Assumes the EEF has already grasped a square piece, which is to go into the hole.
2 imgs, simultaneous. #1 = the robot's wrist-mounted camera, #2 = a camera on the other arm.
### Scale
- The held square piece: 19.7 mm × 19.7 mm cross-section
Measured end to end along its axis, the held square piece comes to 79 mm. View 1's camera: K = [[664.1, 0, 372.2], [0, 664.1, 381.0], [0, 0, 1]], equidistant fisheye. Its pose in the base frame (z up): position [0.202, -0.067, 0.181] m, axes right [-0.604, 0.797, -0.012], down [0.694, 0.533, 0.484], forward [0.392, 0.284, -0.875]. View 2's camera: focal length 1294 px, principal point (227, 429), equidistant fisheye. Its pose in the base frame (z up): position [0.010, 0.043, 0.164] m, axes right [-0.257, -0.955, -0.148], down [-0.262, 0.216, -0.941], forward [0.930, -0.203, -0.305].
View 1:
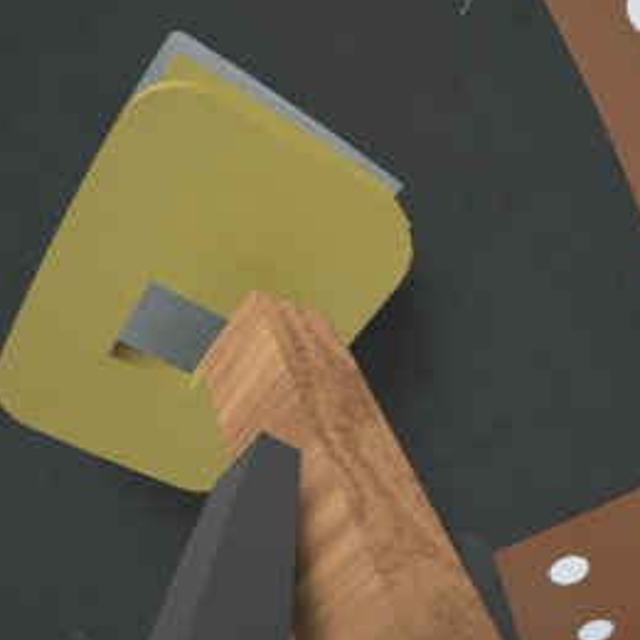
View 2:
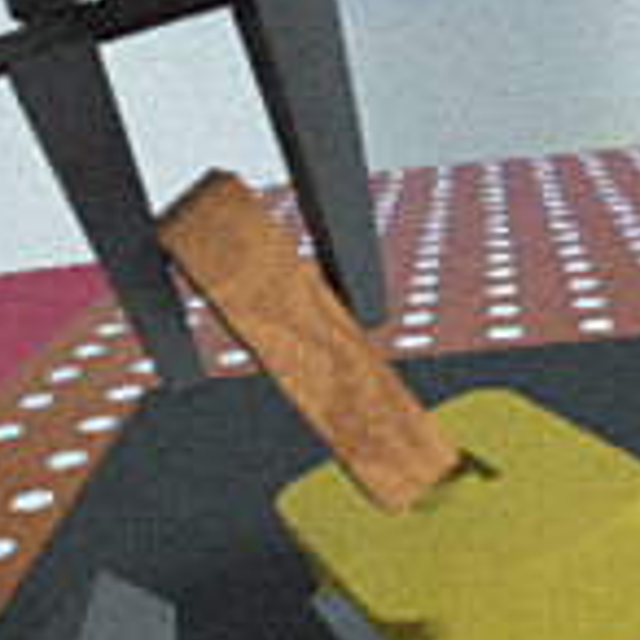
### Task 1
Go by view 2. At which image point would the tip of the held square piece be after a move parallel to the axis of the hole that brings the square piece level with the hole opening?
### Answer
(430, 530)
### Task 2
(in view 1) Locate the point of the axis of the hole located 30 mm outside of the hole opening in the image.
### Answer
(163, 427)
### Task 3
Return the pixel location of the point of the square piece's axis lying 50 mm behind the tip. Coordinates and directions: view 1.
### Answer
(357, 552)
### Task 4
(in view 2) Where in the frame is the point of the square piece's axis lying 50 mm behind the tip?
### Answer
(273, 306)
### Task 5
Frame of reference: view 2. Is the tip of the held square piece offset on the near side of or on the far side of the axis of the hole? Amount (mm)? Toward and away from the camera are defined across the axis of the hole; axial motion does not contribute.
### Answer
Near side, 21.3 mm
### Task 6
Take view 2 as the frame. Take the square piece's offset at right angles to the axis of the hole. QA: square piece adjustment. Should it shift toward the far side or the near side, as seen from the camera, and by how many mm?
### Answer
Far side, 21.3 mm
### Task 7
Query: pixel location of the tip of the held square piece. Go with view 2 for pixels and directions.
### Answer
(409, 475)
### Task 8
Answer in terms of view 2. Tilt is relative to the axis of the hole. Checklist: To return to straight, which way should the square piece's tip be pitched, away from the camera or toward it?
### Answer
The tip should be pitched 3° toward the camera.
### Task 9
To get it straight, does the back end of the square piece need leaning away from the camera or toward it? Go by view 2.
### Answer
Away from the camera
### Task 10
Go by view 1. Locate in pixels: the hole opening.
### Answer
(171, 339)
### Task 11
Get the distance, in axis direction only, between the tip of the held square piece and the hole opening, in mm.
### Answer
14.7 mm
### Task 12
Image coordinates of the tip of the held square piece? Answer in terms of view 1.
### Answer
(266, 339)
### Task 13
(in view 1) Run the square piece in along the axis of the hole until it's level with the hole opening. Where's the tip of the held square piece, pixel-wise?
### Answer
(262, 302)
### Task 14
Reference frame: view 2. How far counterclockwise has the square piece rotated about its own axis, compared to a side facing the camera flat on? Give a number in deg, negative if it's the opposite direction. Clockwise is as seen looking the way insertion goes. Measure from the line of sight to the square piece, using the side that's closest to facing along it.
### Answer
7
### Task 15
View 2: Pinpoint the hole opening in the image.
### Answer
(444, 481)
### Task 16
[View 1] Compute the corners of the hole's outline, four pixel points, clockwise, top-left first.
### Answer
(151, 280), (238, 324), (191, 392), (108, 354)
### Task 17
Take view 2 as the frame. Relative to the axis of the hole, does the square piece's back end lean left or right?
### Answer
Left
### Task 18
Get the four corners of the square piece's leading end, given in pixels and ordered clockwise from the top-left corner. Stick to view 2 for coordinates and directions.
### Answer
(360, 492), (424, 435), (460, 457), (392, 518)
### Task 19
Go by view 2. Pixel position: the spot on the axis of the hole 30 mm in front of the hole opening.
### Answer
(403, 371)
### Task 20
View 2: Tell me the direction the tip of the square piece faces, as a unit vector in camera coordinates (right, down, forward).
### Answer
[0.61, 0.71, 0.35]
